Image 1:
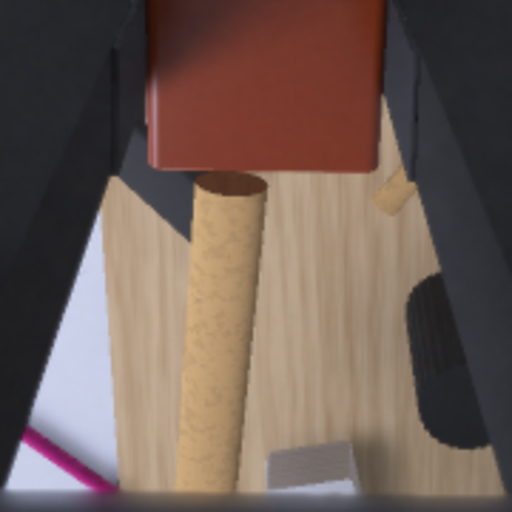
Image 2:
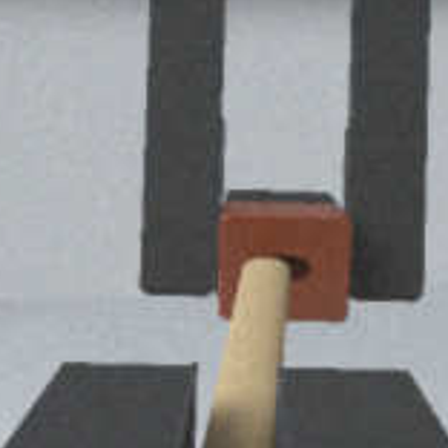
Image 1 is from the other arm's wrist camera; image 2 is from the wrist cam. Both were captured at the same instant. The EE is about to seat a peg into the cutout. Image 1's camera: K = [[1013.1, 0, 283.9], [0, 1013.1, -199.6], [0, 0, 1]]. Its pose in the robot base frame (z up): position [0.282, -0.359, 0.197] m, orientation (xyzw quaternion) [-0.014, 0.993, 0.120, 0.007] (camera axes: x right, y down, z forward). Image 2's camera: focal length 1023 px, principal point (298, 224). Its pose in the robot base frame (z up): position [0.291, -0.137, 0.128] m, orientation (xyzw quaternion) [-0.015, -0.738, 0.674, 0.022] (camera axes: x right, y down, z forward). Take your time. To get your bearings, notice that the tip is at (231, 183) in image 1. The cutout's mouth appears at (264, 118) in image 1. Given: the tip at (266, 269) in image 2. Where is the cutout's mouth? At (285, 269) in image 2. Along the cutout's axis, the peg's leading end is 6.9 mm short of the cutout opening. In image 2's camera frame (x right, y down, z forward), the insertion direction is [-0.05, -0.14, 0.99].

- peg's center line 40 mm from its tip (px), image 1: (209, 447)
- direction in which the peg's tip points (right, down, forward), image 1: [0.08, -0.92, -0.39]
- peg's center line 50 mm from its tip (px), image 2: (246, 399)
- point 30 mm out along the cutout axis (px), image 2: (293, 309)
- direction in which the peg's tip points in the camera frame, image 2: [0.01, -0.24, 0.97]
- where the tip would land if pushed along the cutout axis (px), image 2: (265, 261)
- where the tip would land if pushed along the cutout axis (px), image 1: (232, 124)
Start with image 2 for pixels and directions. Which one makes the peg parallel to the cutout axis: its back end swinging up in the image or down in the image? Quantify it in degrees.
up, 6 deg
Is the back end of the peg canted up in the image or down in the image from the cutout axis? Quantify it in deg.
down, 6 deg
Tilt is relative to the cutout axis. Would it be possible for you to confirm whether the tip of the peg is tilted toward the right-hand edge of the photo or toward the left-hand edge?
It is tilted toward the right-hand edge.
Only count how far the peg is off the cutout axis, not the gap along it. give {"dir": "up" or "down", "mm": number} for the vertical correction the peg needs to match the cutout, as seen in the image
{"dir": "down", "mm": 1.3}
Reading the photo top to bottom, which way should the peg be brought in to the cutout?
Toward the bottom
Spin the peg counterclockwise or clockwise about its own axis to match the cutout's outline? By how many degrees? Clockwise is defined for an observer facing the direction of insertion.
0 deg
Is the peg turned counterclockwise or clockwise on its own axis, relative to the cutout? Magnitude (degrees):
0 deg
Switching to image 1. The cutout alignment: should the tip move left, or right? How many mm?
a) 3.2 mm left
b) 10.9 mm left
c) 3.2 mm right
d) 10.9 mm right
c
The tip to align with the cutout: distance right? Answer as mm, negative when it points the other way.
+3.2
